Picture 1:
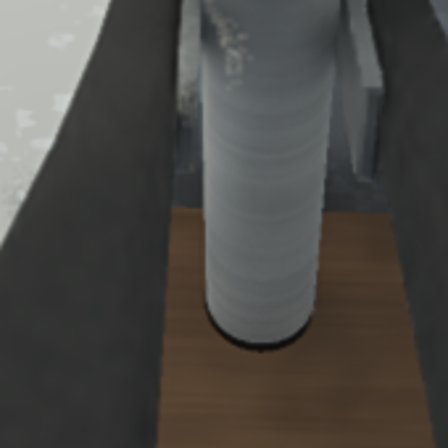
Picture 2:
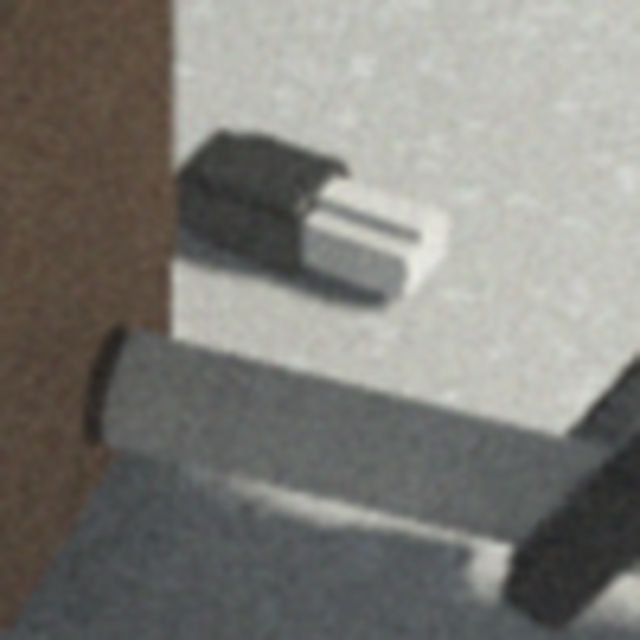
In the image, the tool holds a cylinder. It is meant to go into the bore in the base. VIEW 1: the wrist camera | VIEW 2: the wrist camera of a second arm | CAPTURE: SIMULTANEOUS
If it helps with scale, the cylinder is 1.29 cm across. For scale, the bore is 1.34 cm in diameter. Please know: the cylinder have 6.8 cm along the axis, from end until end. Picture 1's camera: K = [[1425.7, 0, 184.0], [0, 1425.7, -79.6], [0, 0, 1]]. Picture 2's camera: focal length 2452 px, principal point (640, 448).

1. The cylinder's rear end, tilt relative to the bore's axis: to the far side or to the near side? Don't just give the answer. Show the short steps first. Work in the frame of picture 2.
If it were straight, the cylinder would be seen about 73° from end-on
It's seen about 77° from end-on
Its rear end leans 77 - 73 = 4° to the far side, so its tip points to the near side
Answer: Far side
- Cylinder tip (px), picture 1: (260, 293)
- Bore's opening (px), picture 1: (259, 299)
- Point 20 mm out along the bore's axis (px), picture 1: (270, 215)
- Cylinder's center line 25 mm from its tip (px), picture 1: (264, 174)
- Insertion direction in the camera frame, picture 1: [-0.02, 0.66, 0.75]
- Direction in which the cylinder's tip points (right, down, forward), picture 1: [0.02, 0.69, 0.72]
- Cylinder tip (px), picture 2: (125, 387)
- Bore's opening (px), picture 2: (106, 384)
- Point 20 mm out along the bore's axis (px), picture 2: (285, 429)
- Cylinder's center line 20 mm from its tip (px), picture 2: (306, 433)
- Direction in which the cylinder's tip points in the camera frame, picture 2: [-0.97, -0.24, 0.03]
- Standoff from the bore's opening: 2.2 mm
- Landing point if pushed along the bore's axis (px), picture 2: (106, 382)
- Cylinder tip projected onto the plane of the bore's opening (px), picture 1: (259, 301)
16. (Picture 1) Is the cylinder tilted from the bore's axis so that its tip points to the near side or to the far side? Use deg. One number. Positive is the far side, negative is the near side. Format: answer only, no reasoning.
-2
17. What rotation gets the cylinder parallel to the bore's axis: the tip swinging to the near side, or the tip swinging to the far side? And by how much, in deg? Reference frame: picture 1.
Far side, 2°
